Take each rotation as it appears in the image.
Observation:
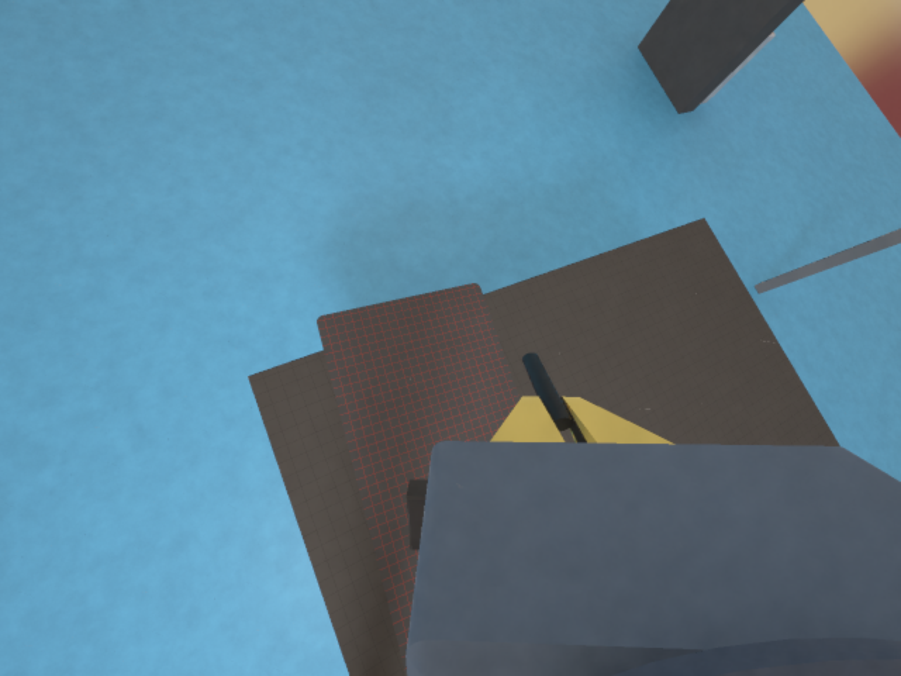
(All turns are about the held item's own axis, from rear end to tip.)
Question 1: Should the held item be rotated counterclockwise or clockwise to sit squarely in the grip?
Clockwise
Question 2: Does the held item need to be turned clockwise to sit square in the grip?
Yes
